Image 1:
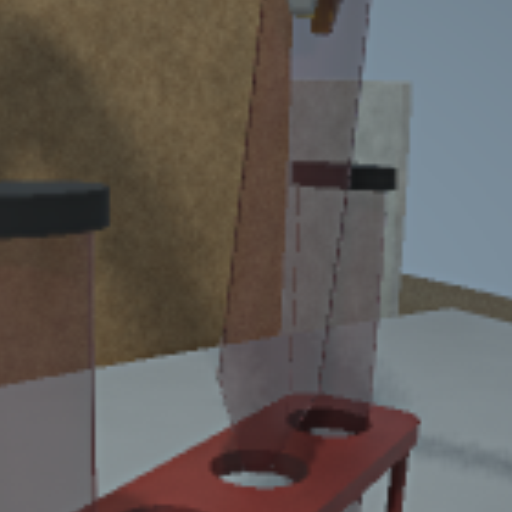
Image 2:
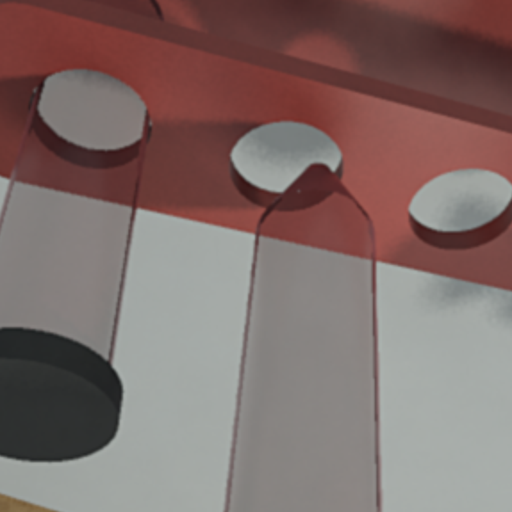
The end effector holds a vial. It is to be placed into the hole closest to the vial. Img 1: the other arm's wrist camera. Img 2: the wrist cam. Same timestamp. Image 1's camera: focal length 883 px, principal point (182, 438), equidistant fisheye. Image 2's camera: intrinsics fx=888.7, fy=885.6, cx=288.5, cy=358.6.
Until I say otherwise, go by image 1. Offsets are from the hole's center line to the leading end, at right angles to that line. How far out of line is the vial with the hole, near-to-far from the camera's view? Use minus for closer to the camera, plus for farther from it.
-6.7 mm

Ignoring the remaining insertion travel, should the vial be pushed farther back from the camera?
Yes.

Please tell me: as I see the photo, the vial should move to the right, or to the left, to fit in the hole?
To the right

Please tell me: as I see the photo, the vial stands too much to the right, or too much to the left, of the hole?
Too much to the left

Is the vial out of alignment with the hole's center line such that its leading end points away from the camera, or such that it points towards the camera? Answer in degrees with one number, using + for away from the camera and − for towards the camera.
-2

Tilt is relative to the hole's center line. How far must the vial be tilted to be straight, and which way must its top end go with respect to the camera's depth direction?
2 degrees, top end toward the camera

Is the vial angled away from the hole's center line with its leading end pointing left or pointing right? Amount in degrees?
Left, 5°

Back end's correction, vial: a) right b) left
b

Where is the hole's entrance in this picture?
(259, 467)

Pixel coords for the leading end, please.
(256, 470)

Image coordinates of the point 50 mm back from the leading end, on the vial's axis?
(285, 258)

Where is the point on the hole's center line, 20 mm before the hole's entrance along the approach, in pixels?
(263, 388)

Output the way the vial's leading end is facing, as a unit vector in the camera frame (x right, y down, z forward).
[-0.11, 0.94, 0.32]

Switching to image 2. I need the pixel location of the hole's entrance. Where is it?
(286, 168)

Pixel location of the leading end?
(318, 173)

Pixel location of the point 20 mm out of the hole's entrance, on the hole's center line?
(286, 234)

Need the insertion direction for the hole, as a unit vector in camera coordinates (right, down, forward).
[0.00, -0.79, 0.61]

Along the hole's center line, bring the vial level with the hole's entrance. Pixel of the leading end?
(318, 167)

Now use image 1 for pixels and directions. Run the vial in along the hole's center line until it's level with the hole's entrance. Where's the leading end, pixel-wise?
(255, 478)
